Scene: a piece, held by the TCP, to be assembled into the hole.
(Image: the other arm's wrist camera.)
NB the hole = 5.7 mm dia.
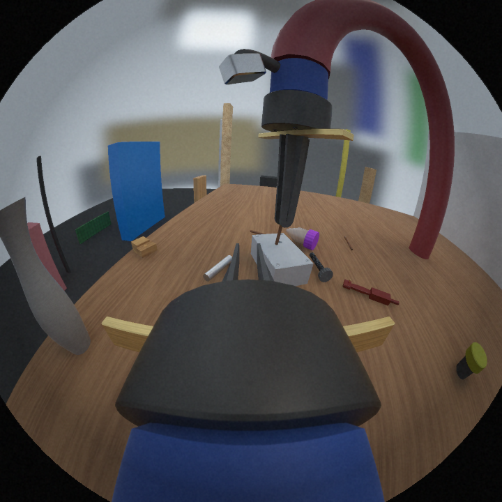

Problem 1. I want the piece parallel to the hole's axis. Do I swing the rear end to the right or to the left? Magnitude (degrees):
Left, 5.3 deg
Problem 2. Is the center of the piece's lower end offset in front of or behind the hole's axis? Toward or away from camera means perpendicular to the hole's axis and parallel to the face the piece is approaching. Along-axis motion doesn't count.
In front
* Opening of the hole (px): (279, 241)
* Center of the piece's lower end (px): (276, 244)
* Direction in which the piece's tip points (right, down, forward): [-0.11, 0.77, 0.63]
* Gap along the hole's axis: 0.9 mm
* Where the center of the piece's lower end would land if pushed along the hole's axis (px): (276, 245)
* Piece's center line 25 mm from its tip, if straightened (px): (278, 226)
